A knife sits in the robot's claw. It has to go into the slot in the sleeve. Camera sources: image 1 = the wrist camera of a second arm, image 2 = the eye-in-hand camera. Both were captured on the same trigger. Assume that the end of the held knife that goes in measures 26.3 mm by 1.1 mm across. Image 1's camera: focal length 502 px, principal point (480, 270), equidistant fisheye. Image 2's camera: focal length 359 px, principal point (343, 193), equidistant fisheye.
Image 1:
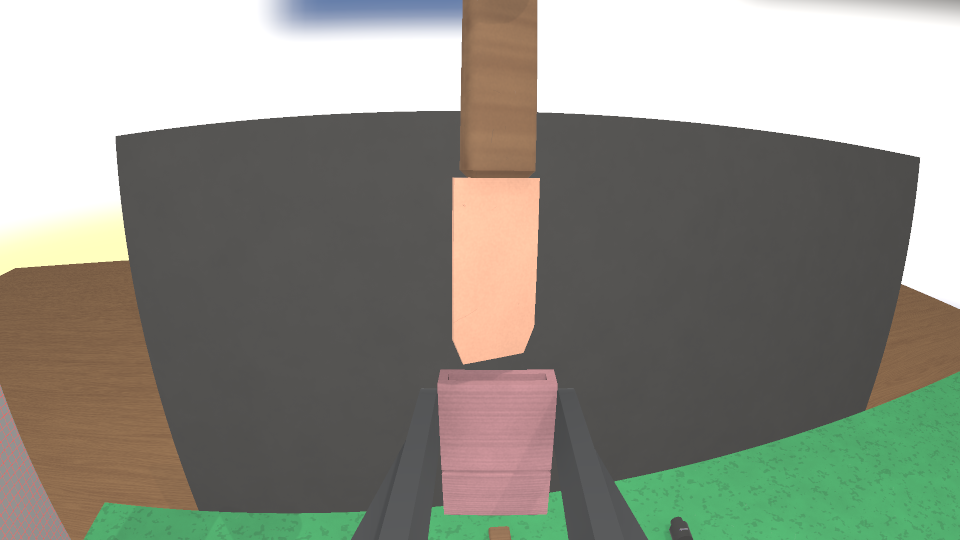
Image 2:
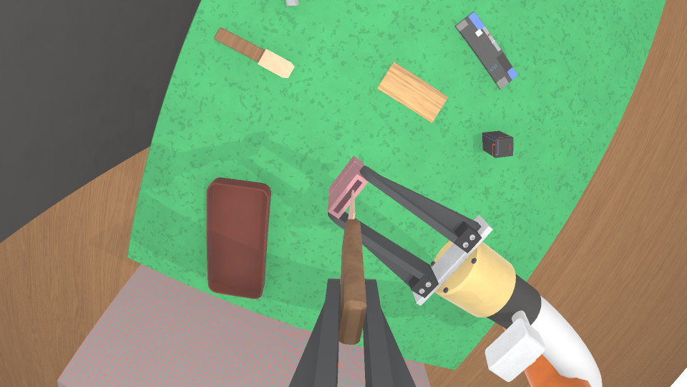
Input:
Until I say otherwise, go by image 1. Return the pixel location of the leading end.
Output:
(493, 358)

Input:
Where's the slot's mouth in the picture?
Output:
(497, 377)

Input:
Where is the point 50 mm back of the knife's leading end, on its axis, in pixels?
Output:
(498, 182)

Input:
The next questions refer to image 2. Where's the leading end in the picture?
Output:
(350, 204)

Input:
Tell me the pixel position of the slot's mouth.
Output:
(347, 196)

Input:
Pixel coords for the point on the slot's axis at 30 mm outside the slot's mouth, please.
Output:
(348, 213)

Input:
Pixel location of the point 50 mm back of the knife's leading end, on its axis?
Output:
(350, 234)

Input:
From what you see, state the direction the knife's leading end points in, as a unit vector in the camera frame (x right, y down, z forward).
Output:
[0.01, -0.31, 0.95]

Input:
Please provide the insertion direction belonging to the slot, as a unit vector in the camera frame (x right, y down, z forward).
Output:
[-0.02, -0.35, 0.94]

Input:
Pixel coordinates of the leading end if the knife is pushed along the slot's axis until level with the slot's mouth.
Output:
(350, 200)

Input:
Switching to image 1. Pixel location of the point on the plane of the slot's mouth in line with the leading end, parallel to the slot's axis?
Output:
(493, 381)

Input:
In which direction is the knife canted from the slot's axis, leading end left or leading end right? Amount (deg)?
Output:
Left, 1°

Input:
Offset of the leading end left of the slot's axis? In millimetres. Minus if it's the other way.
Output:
1

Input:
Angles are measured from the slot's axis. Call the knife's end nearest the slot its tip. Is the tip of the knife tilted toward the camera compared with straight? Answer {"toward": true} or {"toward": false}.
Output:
{"toward": true}

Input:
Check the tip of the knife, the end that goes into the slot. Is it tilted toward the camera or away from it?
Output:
Toward the camera

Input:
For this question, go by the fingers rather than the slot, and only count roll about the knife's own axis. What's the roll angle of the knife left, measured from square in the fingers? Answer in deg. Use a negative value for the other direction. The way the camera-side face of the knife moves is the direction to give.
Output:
7

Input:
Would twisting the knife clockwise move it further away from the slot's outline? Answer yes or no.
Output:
No

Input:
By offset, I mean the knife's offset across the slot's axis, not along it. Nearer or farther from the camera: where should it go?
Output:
farther

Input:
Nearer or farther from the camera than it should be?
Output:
nearer

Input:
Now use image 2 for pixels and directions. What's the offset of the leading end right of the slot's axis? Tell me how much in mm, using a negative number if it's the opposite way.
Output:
2

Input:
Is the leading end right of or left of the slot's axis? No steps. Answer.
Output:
Right

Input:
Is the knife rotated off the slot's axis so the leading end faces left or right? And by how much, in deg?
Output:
Right, 1°

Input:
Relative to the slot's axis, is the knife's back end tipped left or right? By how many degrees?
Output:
Left, 1°
